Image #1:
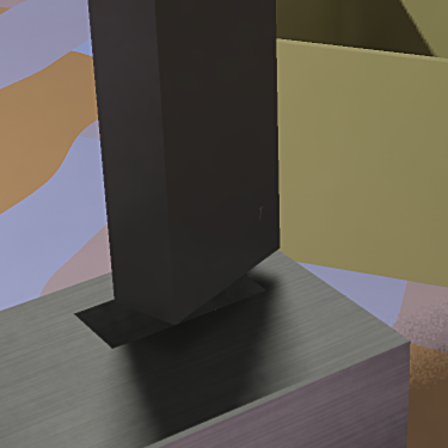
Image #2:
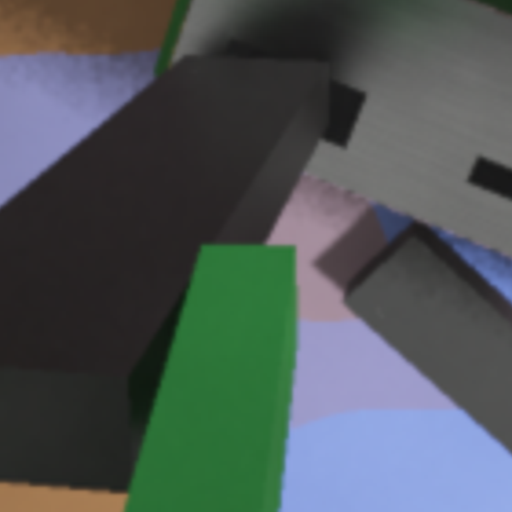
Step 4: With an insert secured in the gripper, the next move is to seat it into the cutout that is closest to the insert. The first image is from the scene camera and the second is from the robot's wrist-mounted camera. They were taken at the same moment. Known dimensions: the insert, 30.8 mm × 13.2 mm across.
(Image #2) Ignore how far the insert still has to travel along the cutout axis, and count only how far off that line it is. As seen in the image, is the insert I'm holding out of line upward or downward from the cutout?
upward
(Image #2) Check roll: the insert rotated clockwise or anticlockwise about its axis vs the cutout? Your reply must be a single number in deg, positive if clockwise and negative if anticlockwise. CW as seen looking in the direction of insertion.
-20
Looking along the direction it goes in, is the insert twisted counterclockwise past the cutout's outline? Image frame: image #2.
Yes.
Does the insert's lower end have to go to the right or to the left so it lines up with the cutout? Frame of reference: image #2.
Right
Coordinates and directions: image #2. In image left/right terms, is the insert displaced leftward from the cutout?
Yes
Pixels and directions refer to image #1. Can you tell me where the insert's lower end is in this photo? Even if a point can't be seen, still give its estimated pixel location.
(199,274)
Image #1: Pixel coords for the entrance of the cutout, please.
(171,302)
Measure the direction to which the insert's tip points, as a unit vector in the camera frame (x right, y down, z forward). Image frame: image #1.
[0.03, 0.86, 0.52]
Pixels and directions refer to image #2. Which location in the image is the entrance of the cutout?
(288,94)
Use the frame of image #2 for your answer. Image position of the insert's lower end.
(256,88)
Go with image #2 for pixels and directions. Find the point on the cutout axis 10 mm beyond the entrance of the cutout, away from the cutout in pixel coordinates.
(278,109)
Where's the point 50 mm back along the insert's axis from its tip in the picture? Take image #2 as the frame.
(180,181)
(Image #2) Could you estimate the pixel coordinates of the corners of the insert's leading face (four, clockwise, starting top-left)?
(183,55), (329,61), (329,122), (186,115)
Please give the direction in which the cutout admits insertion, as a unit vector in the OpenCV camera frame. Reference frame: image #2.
[0.10, -0.26, 0.96]
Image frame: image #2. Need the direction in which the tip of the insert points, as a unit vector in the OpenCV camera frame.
[0.10, -0.26, 0.96]
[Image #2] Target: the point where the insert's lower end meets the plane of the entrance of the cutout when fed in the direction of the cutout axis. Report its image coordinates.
(260,84)
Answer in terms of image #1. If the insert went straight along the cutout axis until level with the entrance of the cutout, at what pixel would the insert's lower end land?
(200,289)
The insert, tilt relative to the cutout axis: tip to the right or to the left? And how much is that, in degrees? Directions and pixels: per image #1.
0°
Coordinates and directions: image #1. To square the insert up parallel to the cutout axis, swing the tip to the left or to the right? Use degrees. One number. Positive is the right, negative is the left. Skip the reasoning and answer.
0
